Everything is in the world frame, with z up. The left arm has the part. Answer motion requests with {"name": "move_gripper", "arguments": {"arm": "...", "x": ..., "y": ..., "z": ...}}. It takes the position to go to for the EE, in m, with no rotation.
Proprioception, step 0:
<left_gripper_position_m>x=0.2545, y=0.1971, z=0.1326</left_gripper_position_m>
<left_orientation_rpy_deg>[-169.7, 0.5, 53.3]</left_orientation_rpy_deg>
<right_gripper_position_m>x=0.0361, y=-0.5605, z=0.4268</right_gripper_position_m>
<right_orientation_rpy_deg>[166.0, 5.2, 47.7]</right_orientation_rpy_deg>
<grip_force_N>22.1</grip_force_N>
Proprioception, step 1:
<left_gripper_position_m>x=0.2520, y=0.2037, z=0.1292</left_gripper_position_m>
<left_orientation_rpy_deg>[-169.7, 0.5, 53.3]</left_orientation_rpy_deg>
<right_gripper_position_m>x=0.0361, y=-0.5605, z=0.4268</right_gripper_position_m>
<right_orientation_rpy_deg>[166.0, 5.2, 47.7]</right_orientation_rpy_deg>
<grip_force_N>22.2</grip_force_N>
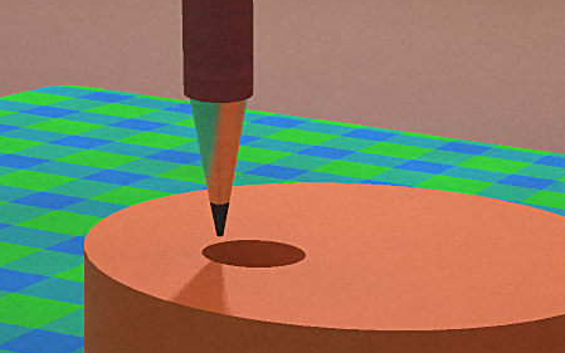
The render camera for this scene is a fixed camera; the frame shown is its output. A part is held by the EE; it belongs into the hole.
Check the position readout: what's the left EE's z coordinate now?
0.1292 m

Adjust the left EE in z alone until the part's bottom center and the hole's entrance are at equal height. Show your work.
Now at x=0.2520, y=0.2037, z=0.1292
Move by x=0.0000, y=0.0000, z=-0.0026
x: 0.2520 + 0.0000 = 0.2520
y: 0.2037 + 0.0000 = 0.2037
z: 0.1292 - 0.0026 = 0.1266
So: {"name": "move_gripper", "arguments": {"arm": "left", "x": 0.2520, "y": 0.2037, "z": 0.1266}}

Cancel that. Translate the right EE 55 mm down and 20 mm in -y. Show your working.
Now at x=0.0361, y=-0.5605, z=0.4268
Move by x=0.0000, y=-0.0200, z=-0.0550
x: 0.0361 + 0.0000 = 0.0361
y: -0.5605 - 0.0200 = -0.5805
z: 0.4268 - 0.0550 = 0.3718
So: {"name": "move_gripper", "arguments": {"arm": "right", "x": 0.0361, "y": -0.5805, "z": 0.3718}}

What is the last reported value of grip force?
22.2 N
